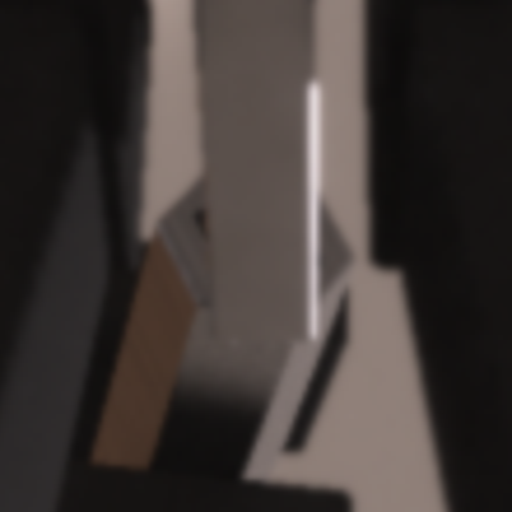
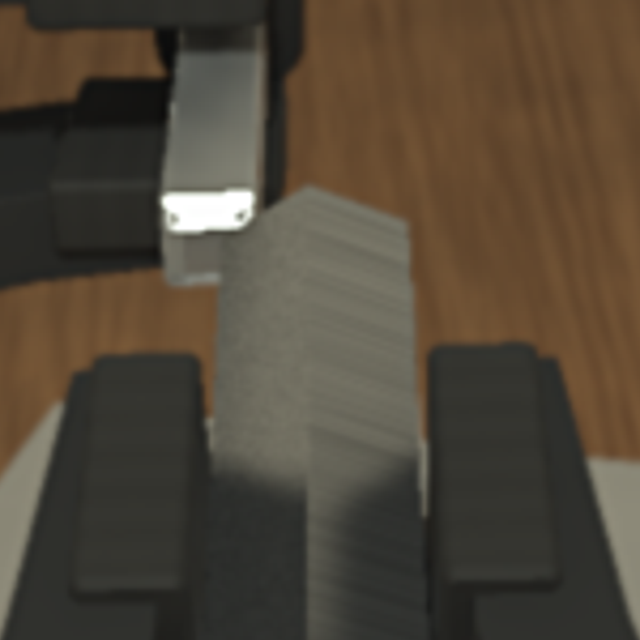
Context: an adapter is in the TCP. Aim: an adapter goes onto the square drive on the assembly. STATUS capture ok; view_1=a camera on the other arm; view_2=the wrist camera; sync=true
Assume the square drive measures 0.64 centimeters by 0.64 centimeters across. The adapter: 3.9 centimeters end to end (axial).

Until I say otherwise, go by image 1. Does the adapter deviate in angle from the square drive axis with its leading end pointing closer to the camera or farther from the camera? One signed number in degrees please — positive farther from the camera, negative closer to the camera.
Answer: 0.3
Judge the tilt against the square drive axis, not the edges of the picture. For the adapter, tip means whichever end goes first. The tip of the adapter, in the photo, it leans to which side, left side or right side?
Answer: right
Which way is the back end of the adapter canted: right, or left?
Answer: It's canted left.
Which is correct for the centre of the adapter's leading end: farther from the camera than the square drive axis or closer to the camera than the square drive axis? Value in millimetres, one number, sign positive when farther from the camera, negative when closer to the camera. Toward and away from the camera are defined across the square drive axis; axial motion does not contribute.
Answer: 7.1
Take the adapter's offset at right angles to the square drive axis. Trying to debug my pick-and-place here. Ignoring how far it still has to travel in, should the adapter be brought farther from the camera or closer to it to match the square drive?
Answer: Closer
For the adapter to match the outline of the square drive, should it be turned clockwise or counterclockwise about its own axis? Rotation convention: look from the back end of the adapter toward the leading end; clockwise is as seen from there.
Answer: Counterclockwise
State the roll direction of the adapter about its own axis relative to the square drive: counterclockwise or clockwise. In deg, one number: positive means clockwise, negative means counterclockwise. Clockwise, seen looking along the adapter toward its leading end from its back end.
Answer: 26.4
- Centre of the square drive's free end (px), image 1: (263, 311)
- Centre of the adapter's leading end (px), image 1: (257, 238)
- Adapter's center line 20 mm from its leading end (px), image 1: (205, 395)
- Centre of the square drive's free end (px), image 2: (209, 250)
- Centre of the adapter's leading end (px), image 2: (319, 269)
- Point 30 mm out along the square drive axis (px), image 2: (190, 499)
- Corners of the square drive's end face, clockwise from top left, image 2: (167, 215), (246, 212), (251, 284), (173, 287)
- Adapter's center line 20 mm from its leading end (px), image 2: (320, 485)
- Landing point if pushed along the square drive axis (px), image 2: (318, 253)
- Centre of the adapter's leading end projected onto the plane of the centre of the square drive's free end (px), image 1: (256, 219)
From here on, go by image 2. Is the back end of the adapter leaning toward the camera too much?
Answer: No
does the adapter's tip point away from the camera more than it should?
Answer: no
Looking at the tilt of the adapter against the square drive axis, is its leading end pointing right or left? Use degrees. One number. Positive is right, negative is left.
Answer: -0.2
